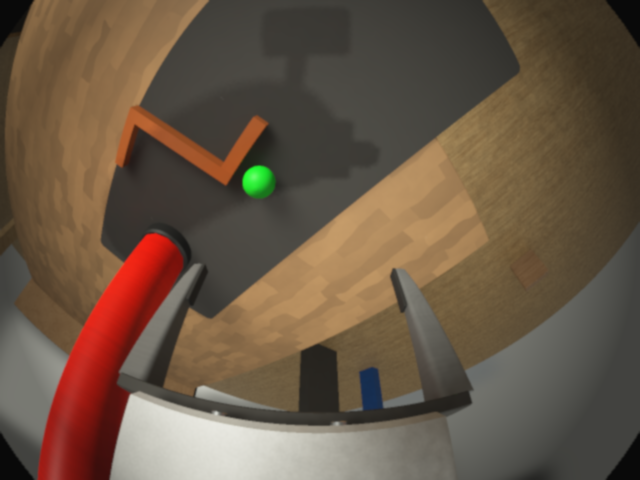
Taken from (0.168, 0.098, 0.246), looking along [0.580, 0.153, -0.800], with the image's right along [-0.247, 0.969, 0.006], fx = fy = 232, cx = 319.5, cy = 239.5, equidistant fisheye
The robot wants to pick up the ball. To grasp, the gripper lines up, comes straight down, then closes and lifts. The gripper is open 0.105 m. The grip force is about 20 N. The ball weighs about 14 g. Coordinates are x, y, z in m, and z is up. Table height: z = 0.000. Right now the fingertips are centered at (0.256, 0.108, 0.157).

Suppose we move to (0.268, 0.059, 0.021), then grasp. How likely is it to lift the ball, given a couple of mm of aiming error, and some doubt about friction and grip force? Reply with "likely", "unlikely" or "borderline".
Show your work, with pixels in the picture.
Open fingertips: (214, 179) and (309, 177)
Their height above the table: 0.021 m
Way in: clear.
The fingers overlap it by 0.014 m from their tips.
Width at the pads: 0.033 m
Once gripped, the pads press on it about 15° from head-on.
Weight: about 14 g
Center of mass: (259, 182), 0.006 m horizontally from the middle of where it's gripped
The pads can hold that.
Answer: likely

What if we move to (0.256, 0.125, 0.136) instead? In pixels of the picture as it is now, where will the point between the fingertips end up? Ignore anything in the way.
(325, 250)

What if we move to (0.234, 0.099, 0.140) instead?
(290, 216)

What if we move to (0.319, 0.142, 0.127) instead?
(325, 304)

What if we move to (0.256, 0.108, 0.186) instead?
(292, 315)
